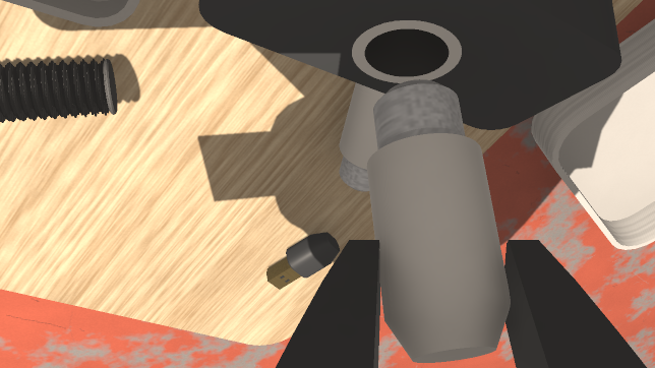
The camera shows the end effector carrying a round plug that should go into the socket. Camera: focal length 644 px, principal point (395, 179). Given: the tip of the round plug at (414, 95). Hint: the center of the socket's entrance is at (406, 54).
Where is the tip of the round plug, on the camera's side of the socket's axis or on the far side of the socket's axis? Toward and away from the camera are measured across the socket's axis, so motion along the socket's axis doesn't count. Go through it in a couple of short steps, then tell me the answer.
Tip at (414, 95), socket at (406, 54)
Gap along the axis ≈ 10.6 mm
Pushed straight in, it lands at (413, 50)
Its miss has a component of 4.1 px towards the camera
Scale that way ≈ 2.85 px/mm
Offset = 4.1 / 2.85 = 1.4 mm
=> camera's side
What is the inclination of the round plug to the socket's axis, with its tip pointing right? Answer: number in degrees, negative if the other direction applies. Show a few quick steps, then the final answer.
Tip at (414, 95)
30 mm back along its center line: (436, 242)
If it were straight, that would be at (416, 243)
The difference has a component of 20.8 px right
At about 5.69 px/mm, that's 20.8 / 5.69 = 3.7 mm
Its tail end leans asin(3.7 / 30) = 7° that way, so its tip points left
=> -7
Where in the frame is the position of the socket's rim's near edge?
(406, 28)
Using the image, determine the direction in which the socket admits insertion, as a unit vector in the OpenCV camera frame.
[0.00, -0.92, 0.39]
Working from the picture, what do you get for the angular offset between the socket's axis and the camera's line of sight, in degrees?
56°
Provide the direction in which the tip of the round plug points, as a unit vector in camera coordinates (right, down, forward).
[-0.12, -0.91, 0.39]
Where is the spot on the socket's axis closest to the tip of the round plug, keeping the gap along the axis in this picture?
(407, 99)
